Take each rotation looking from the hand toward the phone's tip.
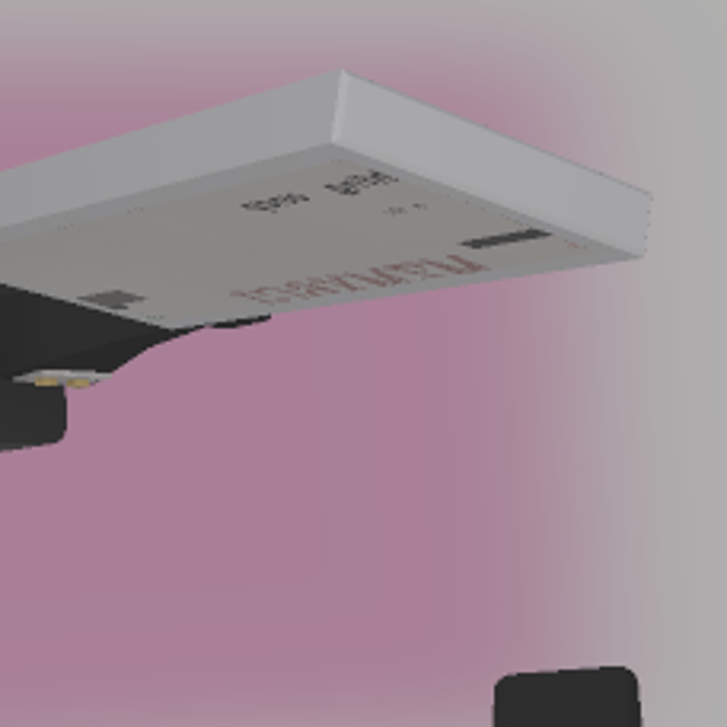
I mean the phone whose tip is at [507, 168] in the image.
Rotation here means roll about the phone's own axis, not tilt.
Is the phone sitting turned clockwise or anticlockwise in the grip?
anticlockwise
